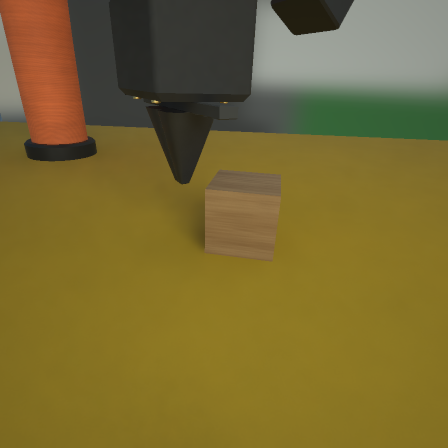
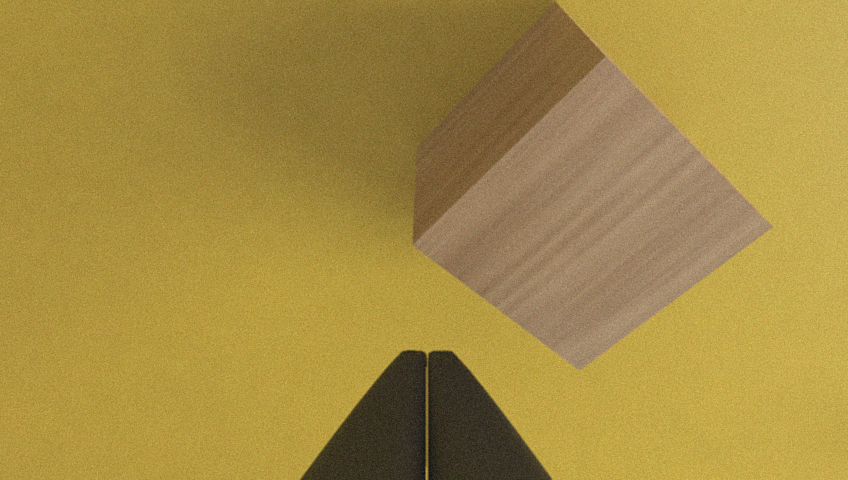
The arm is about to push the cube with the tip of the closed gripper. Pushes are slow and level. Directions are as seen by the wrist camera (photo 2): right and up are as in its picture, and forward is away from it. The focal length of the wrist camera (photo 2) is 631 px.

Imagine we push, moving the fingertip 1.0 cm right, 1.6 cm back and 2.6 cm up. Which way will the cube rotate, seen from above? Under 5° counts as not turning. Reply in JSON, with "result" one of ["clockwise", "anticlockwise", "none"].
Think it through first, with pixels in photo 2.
The push goes from (427, 359) to (482, 231).
In photo 2, it goes mostly up.
The center of mass is at (567, 181). Projected to the push's height, it's at (585, 223).
The push's line passes left of the center of mass.
Pushing up, left of the center of mass, turns it clockwise.
Answer: {"result": "clockwise"}

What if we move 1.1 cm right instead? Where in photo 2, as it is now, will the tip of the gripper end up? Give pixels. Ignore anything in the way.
(478, 361)

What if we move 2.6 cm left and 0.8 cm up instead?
(304, 319)
